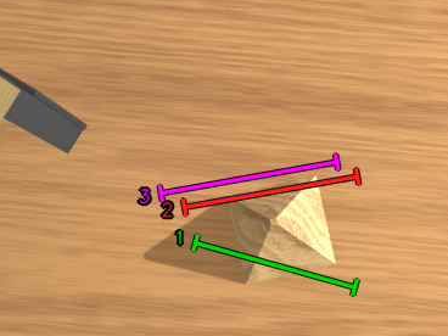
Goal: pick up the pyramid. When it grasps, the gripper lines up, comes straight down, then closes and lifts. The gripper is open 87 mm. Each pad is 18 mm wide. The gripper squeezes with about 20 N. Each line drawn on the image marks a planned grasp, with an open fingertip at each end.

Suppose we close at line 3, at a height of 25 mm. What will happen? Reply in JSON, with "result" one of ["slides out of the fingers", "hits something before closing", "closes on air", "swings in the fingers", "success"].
{"result": "closes on air"}
